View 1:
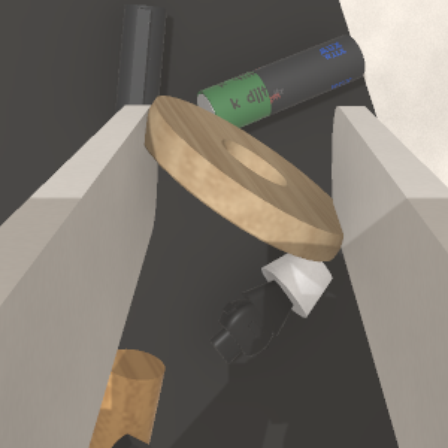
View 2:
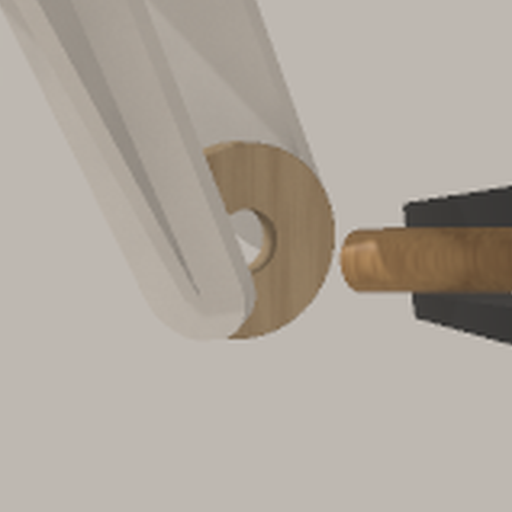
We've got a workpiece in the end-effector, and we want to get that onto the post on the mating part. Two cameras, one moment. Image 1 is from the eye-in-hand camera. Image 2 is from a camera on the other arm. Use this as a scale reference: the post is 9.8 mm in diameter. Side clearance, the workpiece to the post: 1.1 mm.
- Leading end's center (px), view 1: [236, 189]
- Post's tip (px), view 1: [134, 364]
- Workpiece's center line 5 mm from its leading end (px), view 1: [254, 162]
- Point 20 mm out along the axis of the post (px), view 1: [159, 243]
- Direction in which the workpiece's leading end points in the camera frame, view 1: [-0.55, 0.83, 0.12]
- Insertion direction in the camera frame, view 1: [-0.21, 0.97, 0.13]
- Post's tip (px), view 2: [361, 261]
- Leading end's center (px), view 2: [247, 242]
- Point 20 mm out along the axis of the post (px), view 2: [259, 264]
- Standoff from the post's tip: 30.7 mm
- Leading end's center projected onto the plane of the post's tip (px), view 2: [396, 234]
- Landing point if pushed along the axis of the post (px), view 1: [196, 374]

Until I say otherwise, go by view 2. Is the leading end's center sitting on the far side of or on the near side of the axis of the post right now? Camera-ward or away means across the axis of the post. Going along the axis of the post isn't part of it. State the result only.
Far side

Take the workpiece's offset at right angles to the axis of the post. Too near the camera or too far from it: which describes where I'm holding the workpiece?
Too far from it.

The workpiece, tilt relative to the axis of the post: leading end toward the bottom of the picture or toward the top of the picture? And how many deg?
Down, 10 degrees

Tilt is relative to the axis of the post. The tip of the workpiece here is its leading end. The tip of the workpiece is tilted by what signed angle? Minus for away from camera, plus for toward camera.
+19°

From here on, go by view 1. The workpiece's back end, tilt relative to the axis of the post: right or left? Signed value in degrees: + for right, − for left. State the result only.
21

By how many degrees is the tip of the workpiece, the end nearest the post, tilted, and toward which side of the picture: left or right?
21° to the left

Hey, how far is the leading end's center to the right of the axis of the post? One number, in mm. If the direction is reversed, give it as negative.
9.8

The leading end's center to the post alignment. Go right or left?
Left
